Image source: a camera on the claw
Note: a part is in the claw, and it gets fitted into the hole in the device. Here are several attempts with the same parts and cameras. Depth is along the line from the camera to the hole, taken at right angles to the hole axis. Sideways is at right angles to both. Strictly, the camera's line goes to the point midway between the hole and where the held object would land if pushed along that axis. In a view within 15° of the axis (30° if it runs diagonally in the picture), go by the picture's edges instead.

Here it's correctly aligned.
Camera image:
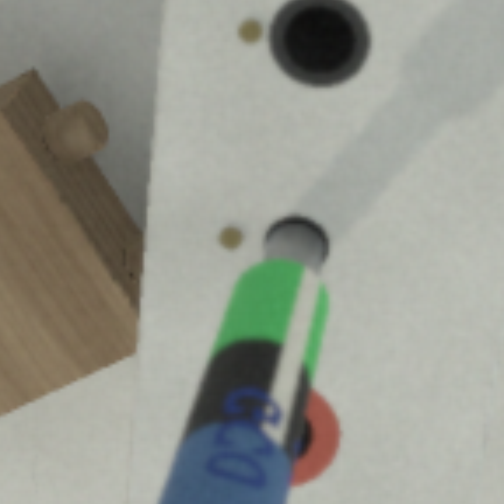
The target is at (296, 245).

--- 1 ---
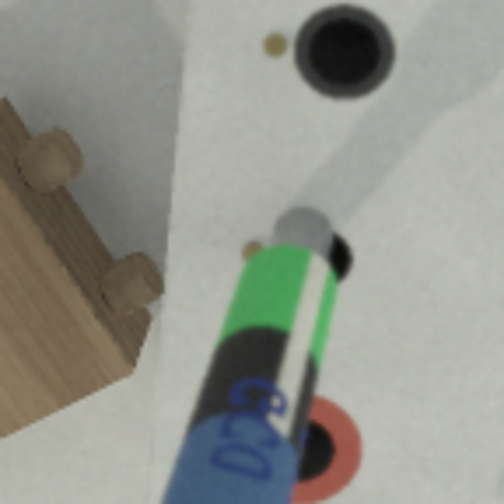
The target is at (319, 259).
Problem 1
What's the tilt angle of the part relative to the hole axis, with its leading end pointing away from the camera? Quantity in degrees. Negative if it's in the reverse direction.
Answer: -3
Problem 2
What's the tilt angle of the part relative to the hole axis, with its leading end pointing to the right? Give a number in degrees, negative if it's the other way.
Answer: 3
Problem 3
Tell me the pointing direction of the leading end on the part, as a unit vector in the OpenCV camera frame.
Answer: [0.01, -0.33, 0.94]
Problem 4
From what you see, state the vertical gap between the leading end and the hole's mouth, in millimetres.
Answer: 0 mm

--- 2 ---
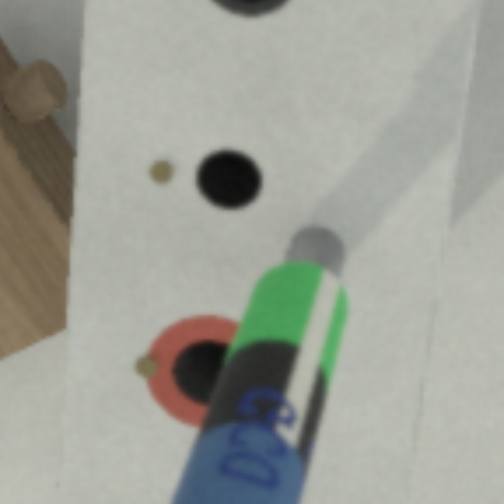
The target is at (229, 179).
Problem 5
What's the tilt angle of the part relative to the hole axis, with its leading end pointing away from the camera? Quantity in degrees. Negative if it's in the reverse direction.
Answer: 0
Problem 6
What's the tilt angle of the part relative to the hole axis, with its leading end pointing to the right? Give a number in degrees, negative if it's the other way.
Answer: 2
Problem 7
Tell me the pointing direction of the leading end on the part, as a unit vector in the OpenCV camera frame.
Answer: [0.03, -0.29, 0.96]
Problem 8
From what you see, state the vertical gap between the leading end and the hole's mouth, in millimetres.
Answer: 0 mm

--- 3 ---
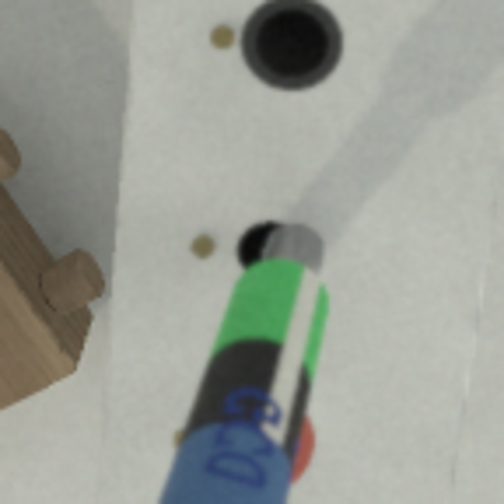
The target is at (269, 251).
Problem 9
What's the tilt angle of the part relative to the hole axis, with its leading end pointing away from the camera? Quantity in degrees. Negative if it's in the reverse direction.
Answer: -2
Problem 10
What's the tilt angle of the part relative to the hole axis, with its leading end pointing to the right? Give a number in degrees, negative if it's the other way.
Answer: 6
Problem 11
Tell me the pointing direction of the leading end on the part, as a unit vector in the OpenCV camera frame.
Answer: [0.00, -0.30, 0.95]
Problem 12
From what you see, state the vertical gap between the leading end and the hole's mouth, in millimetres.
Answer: 0 mm

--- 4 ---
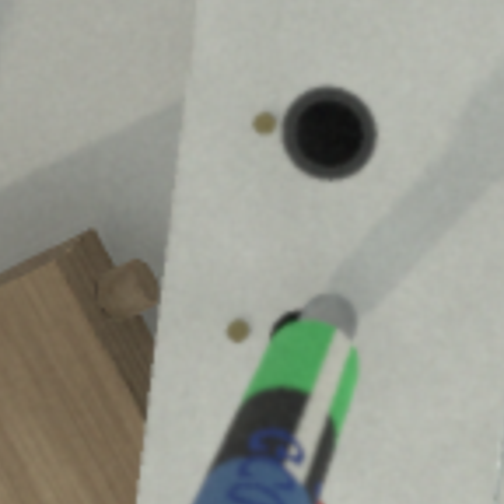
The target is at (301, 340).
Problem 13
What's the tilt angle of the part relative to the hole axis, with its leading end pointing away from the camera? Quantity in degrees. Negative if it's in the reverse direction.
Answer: -2
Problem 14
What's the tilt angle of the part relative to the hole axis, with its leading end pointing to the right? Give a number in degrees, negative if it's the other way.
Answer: -3
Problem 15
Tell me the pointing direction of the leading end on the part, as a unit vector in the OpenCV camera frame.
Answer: [0.05, -0.18, 0.98]
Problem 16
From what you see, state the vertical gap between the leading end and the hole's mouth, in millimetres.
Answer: 1 mm

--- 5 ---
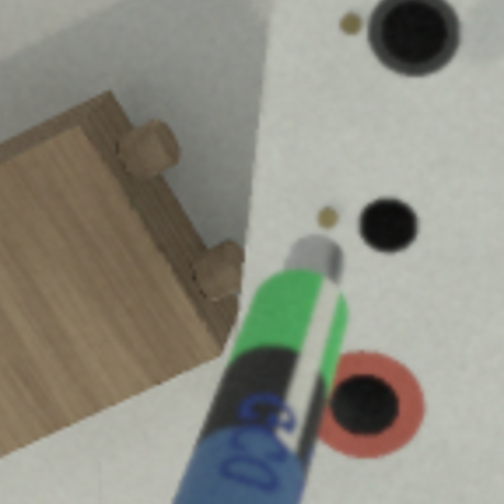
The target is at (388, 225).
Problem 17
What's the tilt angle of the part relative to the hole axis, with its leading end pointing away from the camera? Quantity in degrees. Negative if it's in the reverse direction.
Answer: -1
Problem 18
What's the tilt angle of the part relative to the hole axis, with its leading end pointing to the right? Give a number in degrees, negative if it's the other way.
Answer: 0
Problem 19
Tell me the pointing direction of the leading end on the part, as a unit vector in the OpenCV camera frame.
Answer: [0.03, -0.28, 0.96]
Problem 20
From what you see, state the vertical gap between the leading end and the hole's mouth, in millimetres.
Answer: 10 mm

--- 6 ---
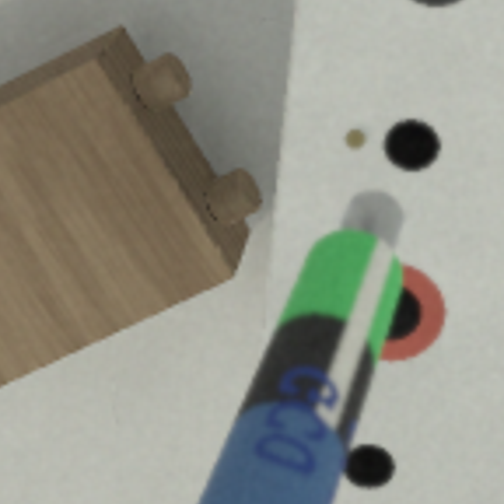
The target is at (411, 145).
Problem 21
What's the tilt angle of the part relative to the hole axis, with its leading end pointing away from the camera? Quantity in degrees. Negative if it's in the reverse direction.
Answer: -4
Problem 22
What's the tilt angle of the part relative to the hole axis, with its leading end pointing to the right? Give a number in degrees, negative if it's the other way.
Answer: 6
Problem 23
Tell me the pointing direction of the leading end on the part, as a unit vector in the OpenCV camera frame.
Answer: [0.11, -0.35, 0.93]
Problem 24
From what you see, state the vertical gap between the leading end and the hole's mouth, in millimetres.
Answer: 22 mm
